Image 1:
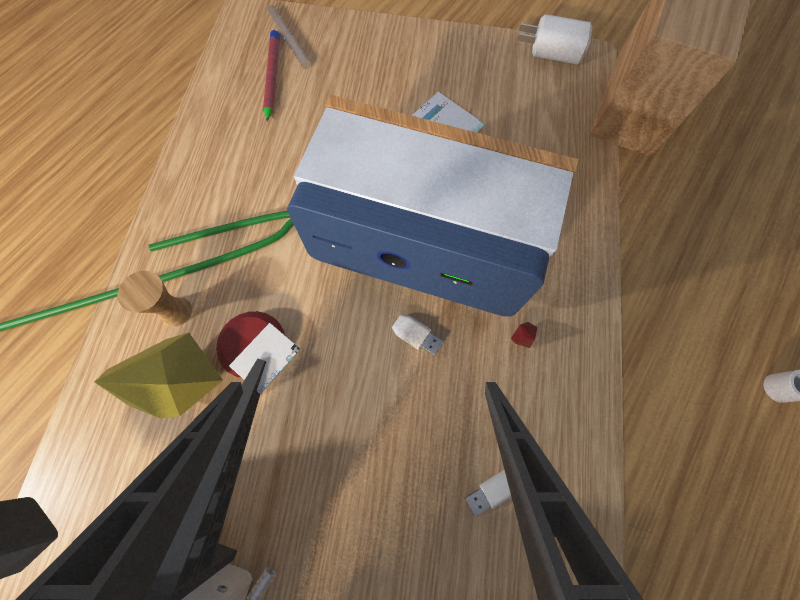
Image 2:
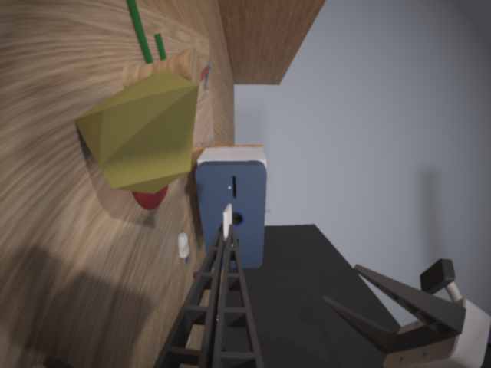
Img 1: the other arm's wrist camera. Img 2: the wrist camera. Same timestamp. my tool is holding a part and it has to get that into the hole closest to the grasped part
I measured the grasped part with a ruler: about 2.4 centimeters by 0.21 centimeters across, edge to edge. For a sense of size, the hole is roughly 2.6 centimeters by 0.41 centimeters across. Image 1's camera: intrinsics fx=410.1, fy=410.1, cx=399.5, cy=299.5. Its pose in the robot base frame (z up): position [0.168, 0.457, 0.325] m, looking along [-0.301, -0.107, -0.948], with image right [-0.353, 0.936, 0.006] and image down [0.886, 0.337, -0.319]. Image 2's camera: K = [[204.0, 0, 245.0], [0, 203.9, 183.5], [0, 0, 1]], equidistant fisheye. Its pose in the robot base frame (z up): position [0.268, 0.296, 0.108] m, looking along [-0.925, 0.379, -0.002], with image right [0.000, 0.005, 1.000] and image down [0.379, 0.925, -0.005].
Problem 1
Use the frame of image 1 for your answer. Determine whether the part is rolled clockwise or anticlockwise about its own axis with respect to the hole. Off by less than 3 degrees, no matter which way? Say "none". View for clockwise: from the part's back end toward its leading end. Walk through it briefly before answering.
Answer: Across its leading end, its midline runs from (270, 323) to (300, 349)
Matched to the hole, that would run from (270, 323) to (300, 349)
So it's rolled about 0°
=> none
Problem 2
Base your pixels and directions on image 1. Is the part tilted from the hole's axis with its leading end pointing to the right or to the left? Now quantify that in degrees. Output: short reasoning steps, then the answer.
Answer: Leading end at (285, 335)
10 mm back along its center line: (273, 349)
If it were straight, that would be at (278, 352)
The difference has a component of 6.3 px to the left
At about 1.82 px/mm, that's 6.3 / 1.82 = 3.5 mm
Its back end leans asin(3.5 / 10) = 20° that way, so its leading end points to the right
=> right, 20 degrees
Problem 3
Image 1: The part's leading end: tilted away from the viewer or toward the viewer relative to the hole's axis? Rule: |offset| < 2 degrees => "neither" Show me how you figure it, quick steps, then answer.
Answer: If it were straight, the part would be seen about 82° from end-on
It's seen about 90° from end-on
Its back end leans 90 - 82 = 8° away from the viewer, so its leading end points toward the viewer
=> toward
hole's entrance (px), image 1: (332, 242)
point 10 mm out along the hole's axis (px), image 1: (326, 256)
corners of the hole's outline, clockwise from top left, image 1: (312, 235), (351, 246), (352, 249), (313, 238)
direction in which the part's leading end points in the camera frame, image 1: [0.63, -0.74, 0.24]
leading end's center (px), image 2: (230, 219)
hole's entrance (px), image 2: (234, 187)
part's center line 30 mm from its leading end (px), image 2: (225, 231)
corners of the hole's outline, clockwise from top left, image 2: (231, 175), (235, 175), (236, 198), (232, 198)
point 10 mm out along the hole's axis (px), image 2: (233, 191)
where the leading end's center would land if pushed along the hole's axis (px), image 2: (234, 183)
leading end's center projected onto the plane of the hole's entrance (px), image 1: (325, 240)
